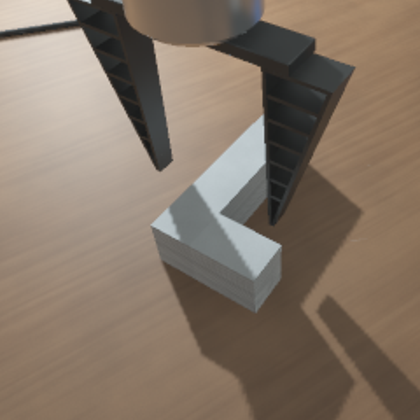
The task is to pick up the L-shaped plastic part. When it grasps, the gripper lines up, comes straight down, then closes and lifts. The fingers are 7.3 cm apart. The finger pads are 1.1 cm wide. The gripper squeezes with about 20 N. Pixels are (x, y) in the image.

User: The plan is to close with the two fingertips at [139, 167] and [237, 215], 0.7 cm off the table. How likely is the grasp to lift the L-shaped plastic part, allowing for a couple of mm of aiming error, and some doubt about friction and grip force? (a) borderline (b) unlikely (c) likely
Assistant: b
